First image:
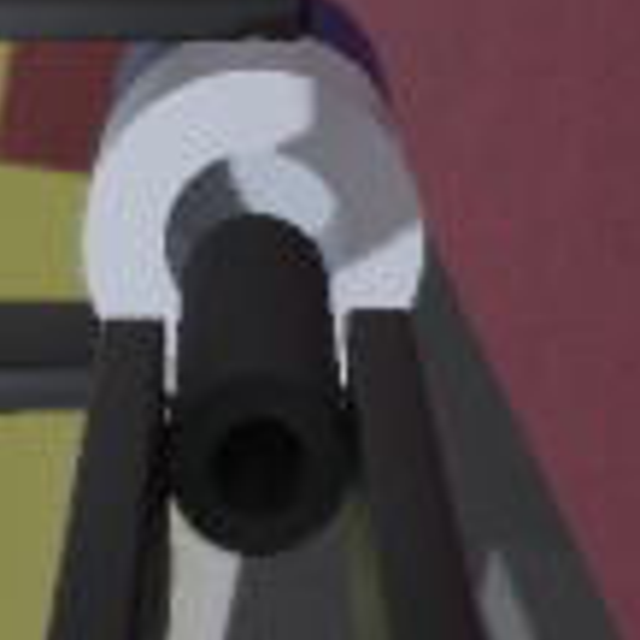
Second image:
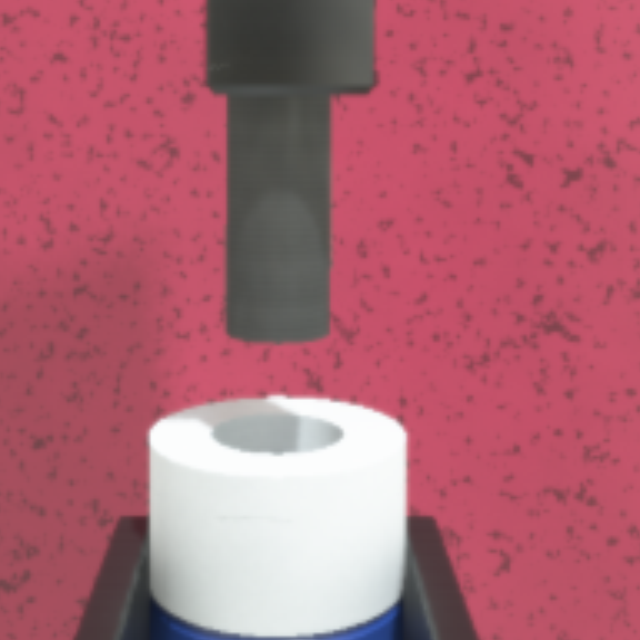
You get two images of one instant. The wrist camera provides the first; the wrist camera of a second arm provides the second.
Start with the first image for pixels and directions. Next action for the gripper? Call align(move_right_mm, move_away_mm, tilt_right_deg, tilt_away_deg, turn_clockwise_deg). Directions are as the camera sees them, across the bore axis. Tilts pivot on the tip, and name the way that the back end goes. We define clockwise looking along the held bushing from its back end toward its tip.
align(0.0, 0.0, 0, 0, 0)
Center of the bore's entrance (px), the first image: (253, 241)
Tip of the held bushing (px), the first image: (254, 288)
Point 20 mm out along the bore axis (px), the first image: (256, 347)
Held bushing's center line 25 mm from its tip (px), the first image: (258, 446)
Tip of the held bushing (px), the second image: (278, 332)
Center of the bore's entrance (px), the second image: (277, 433)
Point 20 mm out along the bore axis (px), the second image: (278, 220)
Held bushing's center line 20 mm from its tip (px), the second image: (278, 118)
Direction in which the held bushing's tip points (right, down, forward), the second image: [0.00, 1.00, 0.03]
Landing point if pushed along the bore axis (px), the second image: (277, 433)
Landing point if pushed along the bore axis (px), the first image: (253, 241)
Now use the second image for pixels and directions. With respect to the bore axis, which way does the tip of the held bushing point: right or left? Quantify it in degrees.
0 degrees
